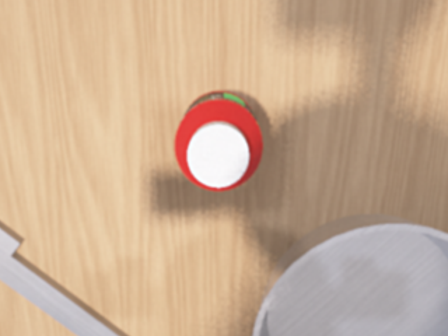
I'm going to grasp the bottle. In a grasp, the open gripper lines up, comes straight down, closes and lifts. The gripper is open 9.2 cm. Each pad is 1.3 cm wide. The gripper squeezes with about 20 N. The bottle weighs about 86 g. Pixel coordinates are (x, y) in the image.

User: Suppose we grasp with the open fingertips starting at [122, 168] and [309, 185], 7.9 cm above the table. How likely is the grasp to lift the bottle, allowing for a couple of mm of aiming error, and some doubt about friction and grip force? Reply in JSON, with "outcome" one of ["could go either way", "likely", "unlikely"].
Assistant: {"outcome": "could go either way"}
